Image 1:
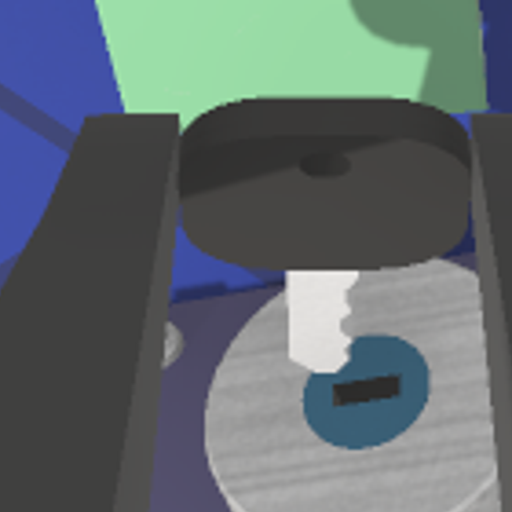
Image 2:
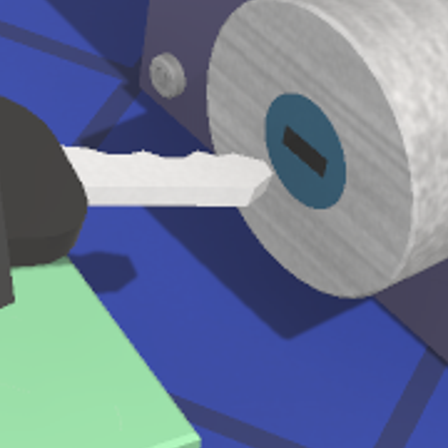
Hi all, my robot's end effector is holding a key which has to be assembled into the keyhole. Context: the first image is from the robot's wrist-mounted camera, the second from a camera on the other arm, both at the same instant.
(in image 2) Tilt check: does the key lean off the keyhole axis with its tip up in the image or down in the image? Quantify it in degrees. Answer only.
down, 20.6°
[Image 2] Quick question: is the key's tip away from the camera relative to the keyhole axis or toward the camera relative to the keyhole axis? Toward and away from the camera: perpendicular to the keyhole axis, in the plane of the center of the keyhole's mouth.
toward
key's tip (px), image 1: x=325, y=359
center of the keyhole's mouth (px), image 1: x=366, y=390
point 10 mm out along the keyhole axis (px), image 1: x=337, y=325
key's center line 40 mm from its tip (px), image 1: x=325, y=142
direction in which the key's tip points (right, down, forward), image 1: [0.00, 0.63, 0.78]
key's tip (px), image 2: x=264, y=176
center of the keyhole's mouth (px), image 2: x=304, y=151
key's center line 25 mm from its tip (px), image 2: x=33, y=174
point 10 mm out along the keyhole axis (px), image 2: x=227, y=185
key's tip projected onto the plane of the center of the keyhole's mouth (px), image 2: x=319, y=152
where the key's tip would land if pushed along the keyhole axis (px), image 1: x=346, y=405
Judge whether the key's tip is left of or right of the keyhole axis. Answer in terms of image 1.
left
